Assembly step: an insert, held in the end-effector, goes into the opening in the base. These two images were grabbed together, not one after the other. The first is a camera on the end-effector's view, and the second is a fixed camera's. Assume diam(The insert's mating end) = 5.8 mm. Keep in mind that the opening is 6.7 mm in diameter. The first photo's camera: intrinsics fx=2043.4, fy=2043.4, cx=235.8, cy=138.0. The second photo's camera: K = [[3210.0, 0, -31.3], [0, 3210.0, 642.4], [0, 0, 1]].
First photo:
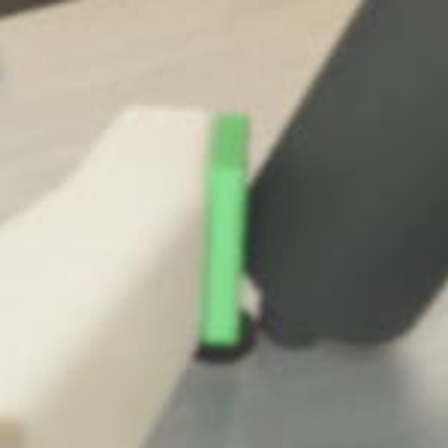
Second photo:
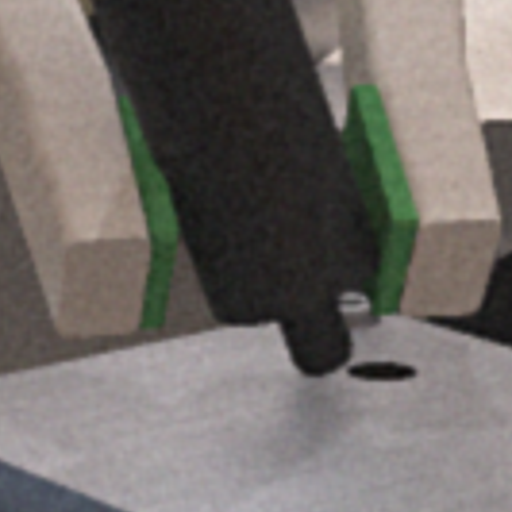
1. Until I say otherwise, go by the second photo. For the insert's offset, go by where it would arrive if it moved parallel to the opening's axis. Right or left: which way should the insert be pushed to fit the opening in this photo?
It should be pushed to the right.

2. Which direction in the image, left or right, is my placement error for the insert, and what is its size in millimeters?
Left, 5 mm

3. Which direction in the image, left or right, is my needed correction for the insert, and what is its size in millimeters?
Right, 5 mm

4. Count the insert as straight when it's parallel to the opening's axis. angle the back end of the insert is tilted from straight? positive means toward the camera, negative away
+8°

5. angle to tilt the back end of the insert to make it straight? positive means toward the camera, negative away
-8°

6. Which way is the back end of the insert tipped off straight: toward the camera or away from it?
The back end is tipped toward the camera.

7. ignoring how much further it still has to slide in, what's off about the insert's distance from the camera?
it's too close

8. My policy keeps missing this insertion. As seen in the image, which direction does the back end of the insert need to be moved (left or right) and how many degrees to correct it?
Right, 20 degrees

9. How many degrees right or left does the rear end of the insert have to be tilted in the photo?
20° right.
